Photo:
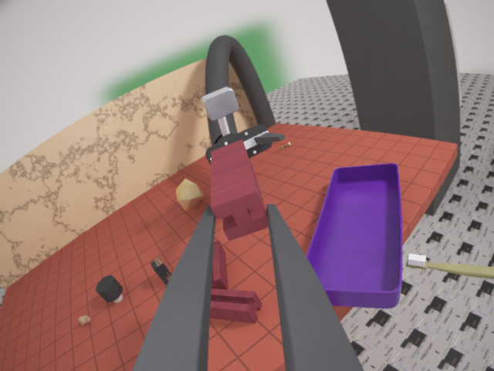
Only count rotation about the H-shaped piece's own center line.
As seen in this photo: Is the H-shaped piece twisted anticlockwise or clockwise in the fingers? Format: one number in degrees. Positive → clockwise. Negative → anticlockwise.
-19.1

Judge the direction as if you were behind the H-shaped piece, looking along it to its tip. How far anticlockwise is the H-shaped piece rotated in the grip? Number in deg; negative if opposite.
+19.1

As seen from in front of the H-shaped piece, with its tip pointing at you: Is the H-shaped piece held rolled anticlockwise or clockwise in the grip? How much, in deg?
19.1° clockwise

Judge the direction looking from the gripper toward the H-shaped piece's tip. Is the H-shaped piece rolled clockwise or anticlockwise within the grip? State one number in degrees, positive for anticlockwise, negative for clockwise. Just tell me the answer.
+19.1
